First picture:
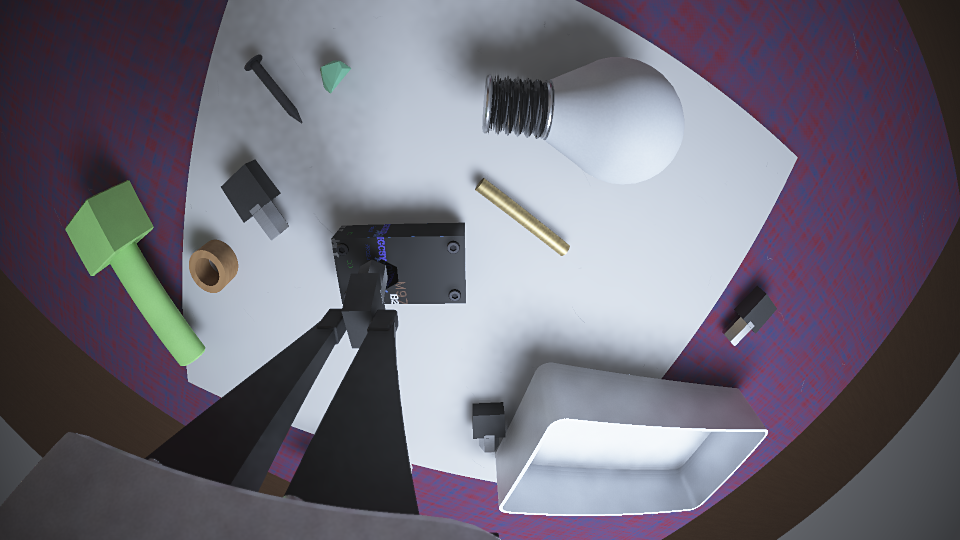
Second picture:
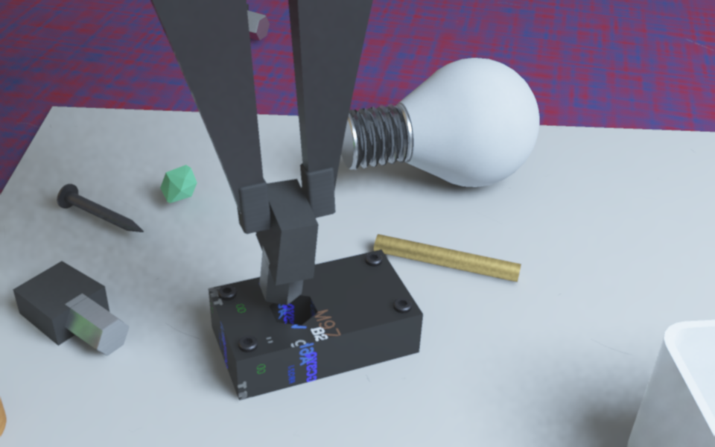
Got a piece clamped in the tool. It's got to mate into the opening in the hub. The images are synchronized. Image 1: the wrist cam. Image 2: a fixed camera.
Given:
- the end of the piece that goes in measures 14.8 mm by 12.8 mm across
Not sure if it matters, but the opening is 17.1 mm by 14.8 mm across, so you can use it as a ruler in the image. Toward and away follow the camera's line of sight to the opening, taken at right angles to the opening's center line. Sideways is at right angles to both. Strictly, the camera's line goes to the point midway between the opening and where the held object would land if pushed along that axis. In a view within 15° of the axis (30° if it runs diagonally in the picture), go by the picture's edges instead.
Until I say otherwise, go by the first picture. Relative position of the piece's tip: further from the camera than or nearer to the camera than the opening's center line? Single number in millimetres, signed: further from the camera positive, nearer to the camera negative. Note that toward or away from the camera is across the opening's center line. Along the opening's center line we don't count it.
-2.8
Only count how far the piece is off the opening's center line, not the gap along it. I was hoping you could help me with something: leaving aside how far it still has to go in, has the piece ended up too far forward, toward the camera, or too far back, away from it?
forward
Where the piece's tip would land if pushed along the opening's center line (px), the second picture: [280, 302]
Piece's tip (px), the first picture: [374, 271]
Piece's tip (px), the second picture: [280, 290]
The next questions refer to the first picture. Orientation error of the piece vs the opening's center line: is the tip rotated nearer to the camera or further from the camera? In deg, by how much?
7° nearer
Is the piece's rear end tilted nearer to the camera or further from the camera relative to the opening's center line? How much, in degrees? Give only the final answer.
7° further
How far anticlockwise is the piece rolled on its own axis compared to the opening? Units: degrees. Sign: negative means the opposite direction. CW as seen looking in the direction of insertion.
0
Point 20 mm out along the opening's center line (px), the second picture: [292, 264]
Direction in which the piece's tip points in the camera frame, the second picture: [-0.13, 0.70, 0.70]
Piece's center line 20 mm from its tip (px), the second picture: [284, 250]
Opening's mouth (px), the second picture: [293, 309]
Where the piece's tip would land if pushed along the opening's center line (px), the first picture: [376, 266]
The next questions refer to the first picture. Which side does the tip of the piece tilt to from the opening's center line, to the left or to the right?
Left
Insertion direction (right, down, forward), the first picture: [-0.03, -0.44, 0.90]
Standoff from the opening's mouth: 5.6 mm
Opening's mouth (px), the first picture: [383, 274]
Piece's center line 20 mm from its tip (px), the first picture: [367, 297]
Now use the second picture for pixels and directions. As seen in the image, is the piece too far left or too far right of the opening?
Too far left
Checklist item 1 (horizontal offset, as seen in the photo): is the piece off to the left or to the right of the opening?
Left
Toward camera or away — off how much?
3.6 mm away from the camera.
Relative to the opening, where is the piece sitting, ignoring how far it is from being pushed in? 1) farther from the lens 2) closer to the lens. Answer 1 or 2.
1
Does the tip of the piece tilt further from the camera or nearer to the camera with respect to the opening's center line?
Further
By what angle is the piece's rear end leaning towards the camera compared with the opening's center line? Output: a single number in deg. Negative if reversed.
8
